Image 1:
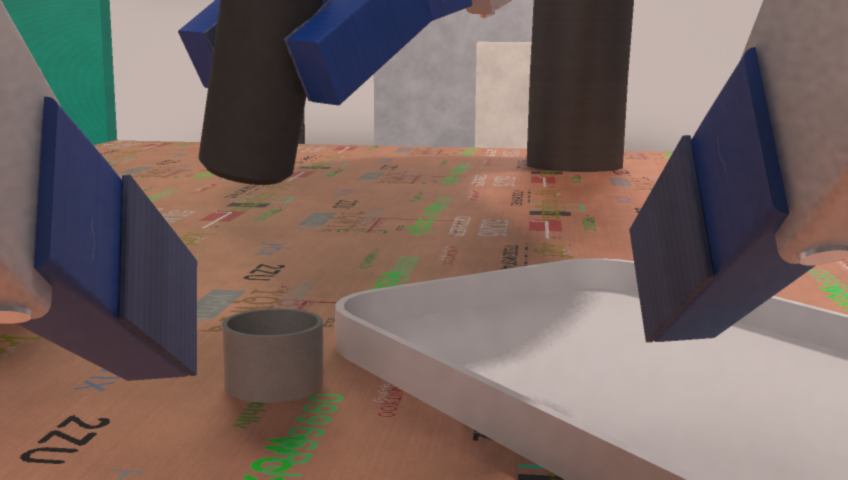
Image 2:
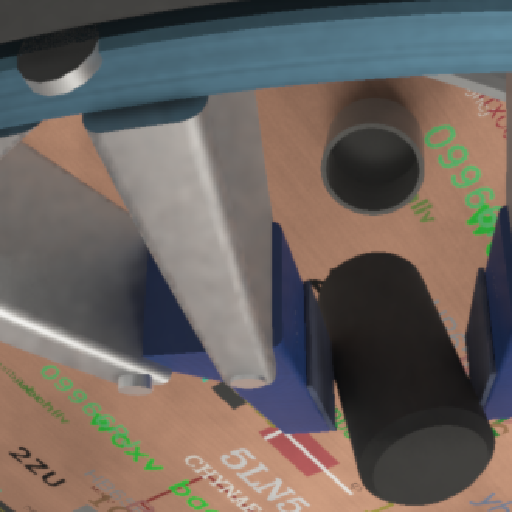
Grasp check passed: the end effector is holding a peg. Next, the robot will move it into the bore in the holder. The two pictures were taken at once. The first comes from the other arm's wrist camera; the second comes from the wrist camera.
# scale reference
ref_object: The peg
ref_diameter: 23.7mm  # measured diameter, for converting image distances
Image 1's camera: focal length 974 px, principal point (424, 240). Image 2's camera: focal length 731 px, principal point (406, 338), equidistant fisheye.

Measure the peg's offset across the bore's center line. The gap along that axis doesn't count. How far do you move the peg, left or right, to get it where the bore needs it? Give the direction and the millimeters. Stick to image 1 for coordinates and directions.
6.0 mm right

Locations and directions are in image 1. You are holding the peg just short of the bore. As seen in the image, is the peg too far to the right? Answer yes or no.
No

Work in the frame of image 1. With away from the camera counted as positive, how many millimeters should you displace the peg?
6.6 mm

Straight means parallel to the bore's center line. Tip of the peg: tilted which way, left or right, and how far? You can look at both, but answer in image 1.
10° to the left

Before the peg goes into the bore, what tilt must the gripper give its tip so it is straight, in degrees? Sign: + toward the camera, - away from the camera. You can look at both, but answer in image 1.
+9°

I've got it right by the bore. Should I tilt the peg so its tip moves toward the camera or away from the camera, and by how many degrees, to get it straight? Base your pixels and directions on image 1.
Tip toward the camera, 9°
